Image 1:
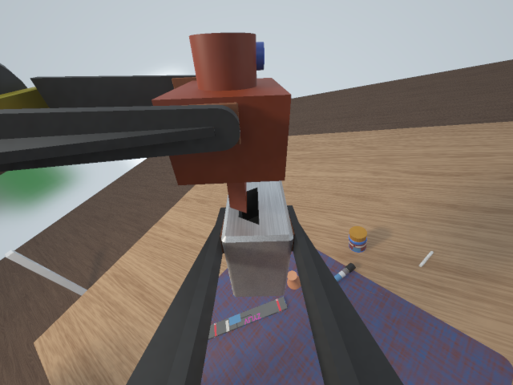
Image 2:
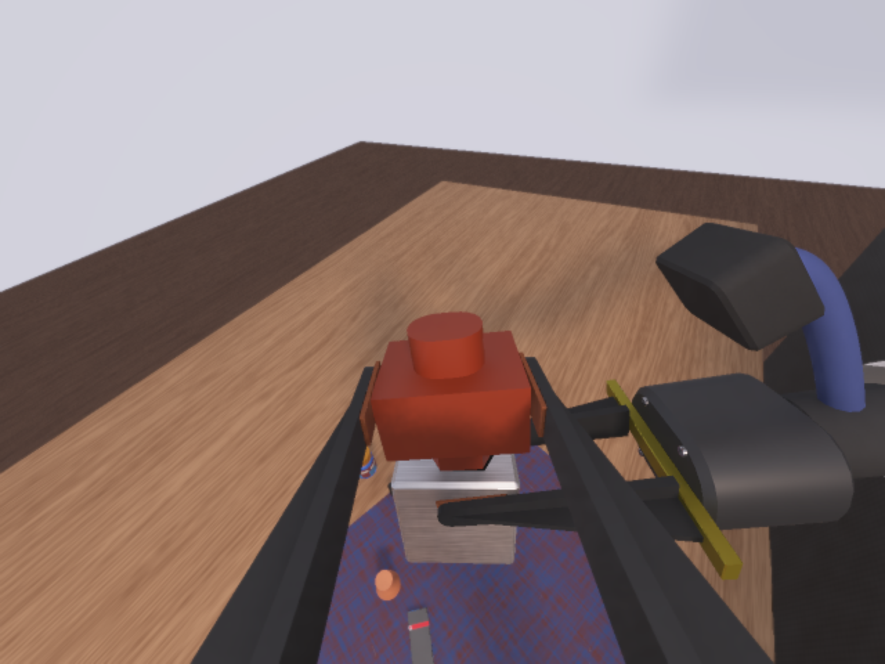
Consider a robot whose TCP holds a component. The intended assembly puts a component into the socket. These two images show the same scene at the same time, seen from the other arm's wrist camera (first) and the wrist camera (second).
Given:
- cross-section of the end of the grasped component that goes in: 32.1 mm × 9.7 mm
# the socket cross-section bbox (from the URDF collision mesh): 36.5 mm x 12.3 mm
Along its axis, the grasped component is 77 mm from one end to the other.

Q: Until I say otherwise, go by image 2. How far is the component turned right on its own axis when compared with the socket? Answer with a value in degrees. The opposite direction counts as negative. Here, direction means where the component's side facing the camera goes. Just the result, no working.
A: +1.4
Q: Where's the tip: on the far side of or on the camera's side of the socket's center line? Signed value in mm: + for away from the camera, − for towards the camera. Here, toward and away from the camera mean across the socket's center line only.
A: -6.0
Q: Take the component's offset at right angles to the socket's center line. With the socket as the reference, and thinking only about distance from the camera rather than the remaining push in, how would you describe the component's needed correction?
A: Further from the camera
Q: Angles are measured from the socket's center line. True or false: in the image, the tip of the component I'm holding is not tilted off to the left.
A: True
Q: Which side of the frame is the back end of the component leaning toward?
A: Left
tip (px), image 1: (238, 197)
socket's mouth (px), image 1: (248, 204)
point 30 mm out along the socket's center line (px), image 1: (246, 162)
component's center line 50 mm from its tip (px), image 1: (230, 111)
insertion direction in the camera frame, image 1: [0.03, 0.77, 0.64]
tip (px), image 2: (461, 462)
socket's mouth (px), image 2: (462, 461)
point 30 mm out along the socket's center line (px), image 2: (460, 417)
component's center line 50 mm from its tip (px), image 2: (451, 381)
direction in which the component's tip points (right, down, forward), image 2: [0.12, 0.87, 0.48]
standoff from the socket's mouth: 5.8 mm
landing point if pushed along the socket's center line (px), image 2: (461, 470)
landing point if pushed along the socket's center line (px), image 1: (239, 204)
